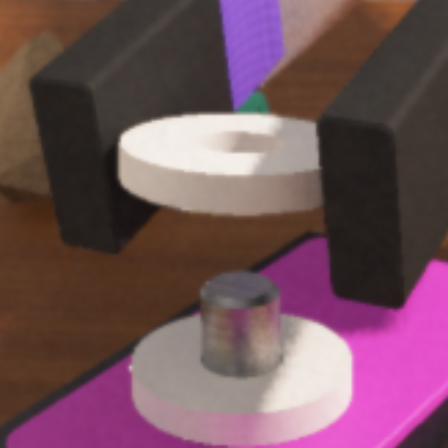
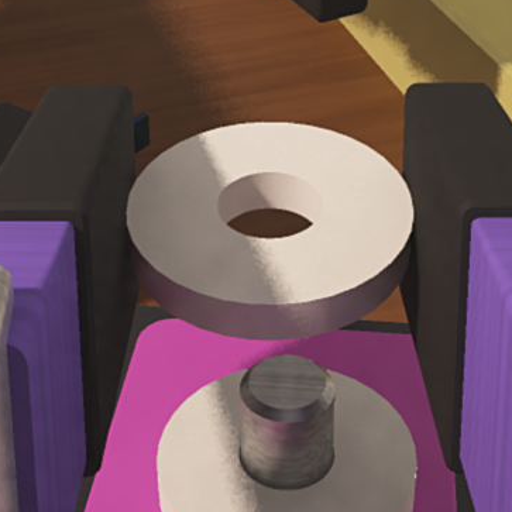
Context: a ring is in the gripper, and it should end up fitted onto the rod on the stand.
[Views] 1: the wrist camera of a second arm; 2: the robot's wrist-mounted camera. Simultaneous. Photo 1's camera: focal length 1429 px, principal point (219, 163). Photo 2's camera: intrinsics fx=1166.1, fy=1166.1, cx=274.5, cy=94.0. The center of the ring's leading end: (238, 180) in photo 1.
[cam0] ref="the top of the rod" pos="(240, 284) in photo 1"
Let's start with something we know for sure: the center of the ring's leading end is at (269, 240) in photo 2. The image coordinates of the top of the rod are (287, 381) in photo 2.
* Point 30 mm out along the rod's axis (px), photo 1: (237, 77)
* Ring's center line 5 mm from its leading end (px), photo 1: (239, 143)
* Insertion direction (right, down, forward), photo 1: [0.02, 0.94, 0.34]
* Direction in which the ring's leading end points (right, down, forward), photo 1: [-0.02, 0.96, 0.27]
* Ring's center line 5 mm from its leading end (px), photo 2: (269, 205)
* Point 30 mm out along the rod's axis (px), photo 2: (288, 160)
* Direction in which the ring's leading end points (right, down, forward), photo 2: [0.00, 0.83, 0.55]
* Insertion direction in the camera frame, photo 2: [0.00, 0.88, 0.48]
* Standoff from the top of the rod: 17 mm
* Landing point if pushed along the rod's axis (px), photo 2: (270, 359)
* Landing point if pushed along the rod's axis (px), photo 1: (240, 298)

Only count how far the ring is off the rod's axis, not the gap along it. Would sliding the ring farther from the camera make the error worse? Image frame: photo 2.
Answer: Yes

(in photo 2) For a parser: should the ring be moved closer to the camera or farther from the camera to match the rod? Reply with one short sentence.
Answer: It should be moved closer to the camera.

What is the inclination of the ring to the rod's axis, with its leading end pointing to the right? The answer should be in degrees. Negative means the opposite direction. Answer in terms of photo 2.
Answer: 0

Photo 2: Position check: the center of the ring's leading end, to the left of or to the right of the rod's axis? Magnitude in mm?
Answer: 2 mm left

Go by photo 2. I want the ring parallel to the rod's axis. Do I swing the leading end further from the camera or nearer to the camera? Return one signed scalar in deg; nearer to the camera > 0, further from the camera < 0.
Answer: 5

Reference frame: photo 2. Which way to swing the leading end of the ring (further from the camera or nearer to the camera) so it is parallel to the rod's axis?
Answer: Nearer

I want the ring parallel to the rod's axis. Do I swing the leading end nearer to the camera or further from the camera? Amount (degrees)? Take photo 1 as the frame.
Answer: 4° further
